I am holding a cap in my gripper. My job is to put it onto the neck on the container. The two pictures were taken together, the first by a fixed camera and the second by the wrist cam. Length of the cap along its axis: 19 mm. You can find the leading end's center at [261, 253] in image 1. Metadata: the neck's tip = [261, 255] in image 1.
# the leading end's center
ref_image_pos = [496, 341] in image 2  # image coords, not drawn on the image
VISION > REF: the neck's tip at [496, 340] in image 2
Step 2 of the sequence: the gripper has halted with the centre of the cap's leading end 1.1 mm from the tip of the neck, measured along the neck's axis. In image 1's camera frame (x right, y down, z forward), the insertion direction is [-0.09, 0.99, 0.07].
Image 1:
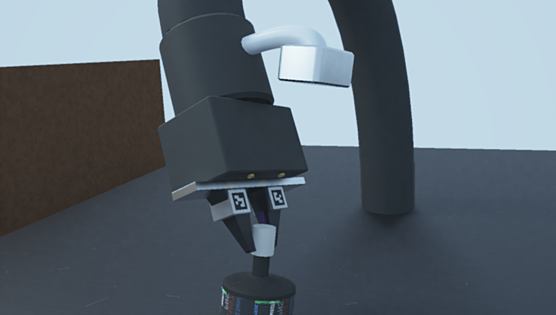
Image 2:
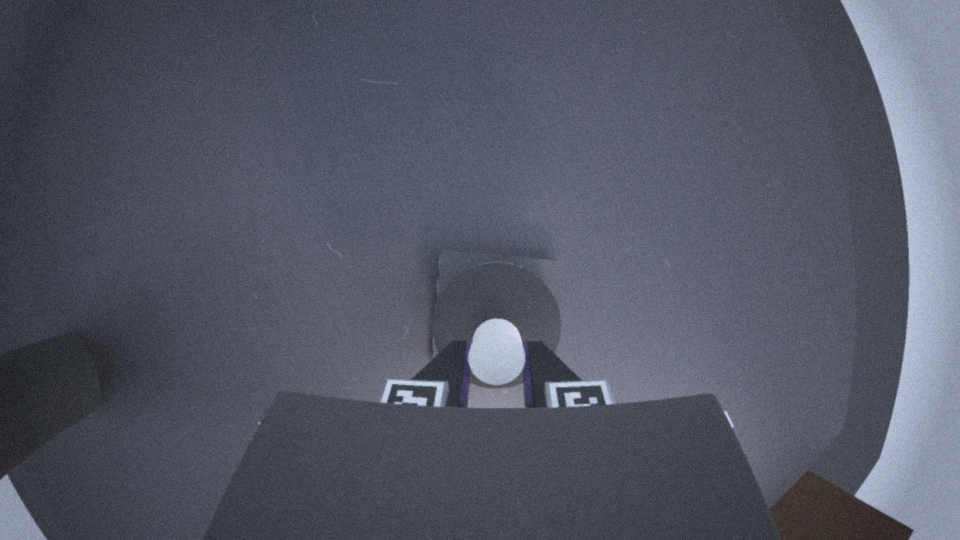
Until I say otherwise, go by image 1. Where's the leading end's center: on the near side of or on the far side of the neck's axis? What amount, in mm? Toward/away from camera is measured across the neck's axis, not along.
0.0 mm
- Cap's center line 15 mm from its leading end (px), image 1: [263, 232]
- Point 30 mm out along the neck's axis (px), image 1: [265, 213]
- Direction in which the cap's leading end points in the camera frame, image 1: [-0.09, 0.99, 0.06]
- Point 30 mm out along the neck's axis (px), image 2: [496, 369]
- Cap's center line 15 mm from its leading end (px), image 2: [496, 354]
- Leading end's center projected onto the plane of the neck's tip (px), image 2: [496, 341]
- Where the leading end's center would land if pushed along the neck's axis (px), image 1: [261, 255]
